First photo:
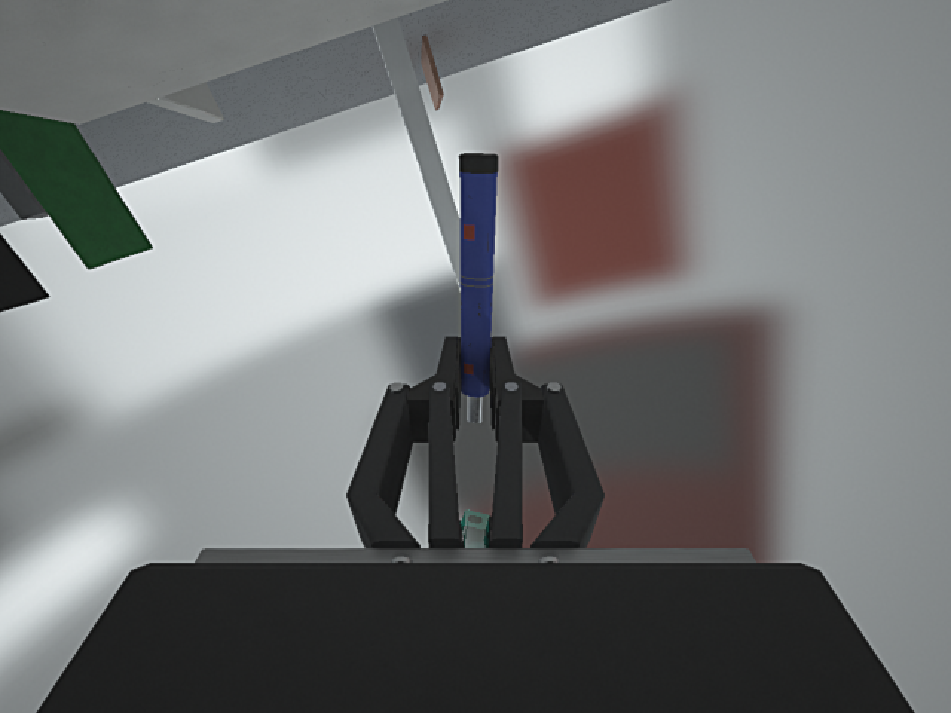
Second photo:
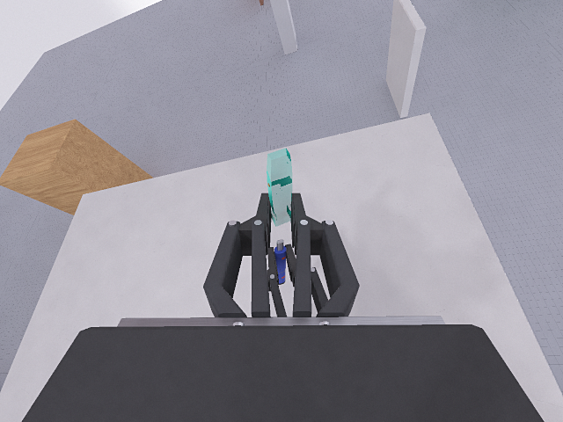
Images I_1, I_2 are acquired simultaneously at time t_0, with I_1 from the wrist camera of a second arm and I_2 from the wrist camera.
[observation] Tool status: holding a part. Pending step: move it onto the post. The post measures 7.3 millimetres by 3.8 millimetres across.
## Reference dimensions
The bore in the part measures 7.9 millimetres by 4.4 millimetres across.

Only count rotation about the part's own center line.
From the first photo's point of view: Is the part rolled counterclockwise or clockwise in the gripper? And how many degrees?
24° clockwise
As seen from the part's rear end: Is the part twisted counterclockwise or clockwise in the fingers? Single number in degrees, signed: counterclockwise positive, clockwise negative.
+24
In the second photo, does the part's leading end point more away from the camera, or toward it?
away
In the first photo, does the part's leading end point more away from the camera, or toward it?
toward
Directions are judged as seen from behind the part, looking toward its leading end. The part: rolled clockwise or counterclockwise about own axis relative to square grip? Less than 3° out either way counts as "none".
counterclockwise
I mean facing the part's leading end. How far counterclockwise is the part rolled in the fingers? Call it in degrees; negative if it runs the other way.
-24
